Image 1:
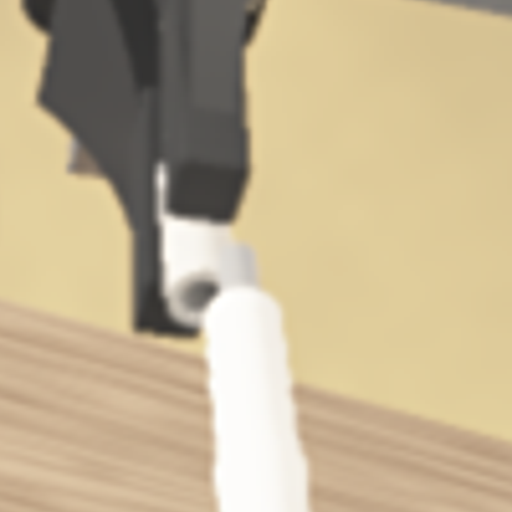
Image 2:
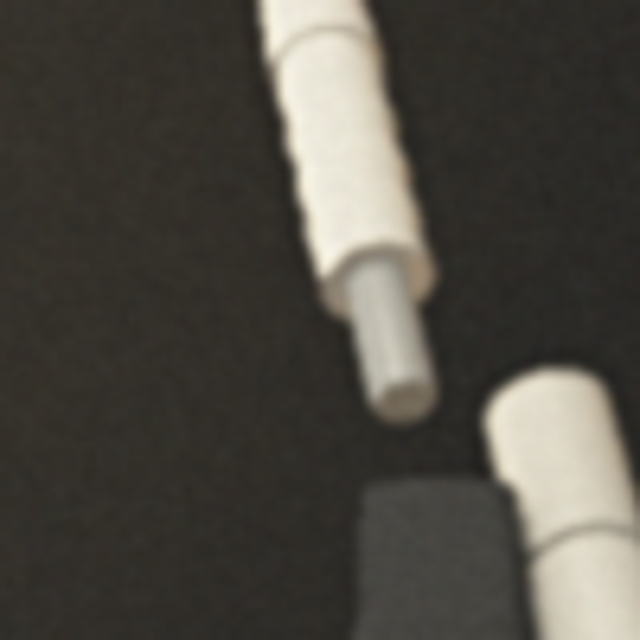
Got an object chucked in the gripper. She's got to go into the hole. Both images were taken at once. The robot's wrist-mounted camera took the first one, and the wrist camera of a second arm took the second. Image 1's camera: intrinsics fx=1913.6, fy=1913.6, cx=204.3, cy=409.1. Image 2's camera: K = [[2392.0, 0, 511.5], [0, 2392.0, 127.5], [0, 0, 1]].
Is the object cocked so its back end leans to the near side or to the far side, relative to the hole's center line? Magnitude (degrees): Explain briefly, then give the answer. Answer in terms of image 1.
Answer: Tip at (236, 257)
30 mm back along its center line: (259, 462)
If it were straight, that would be at (261, 469)
The difference has a component of 7.8 px to the near side
At about 9.06 px/mm, that's 7.8 / 9.06 = 0.9 mm
Its back end leans asin(0.9 / 30) = 2° that way, so its tip points to the far side
=> Near side, 2 degrees

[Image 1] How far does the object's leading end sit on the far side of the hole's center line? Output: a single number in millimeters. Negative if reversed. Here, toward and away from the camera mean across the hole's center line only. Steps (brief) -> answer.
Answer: Image 1: tip at (236, 257), hole at (203, 298)
Image 2: tip at (405, 399), hole at (548, 414)
Let g be the gap along the axis, d the offset away from image 1's camera, and s the offset to the right in image 1
s ≈ 3.6 mm
In image 1 it looks -3.5 mm out along the axis: 0.6 g + 0.8 d - 0.01 s = -3.5
In image 2 it looks 3.0 mm out along the axis: 0.75 g - 0.31 d - 0.58 s = 3.0
Solving: g = 3.8 mm, d = -7.2 mm
=> -7.2

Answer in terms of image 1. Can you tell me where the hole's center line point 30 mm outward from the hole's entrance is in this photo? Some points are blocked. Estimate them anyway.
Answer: (222, 506)

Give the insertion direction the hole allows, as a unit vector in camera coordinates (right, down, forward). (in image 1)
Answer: [-0.06, -0.64, 0.76]

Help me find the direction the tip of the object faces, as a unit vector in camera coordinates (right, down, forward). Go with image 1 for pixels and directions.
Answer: [-0.05, -0.62, 0.78]

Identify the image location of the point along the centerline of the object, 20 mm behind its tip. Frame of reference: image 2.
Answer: (352, 175)

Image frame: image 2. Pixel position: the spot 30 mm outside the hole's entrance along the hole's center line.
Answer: (463, 89)

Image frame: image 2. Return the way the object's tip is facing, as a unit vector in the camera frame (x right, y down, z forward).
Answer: [0.21, 0.65, -0.73]

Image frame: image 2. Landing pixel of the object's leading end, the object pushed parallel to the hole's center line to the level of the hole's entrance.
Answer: (414, 447)

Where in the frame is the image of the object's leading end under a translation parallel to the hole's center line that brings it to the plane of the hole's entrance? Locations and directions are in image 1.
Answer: (233, 234)
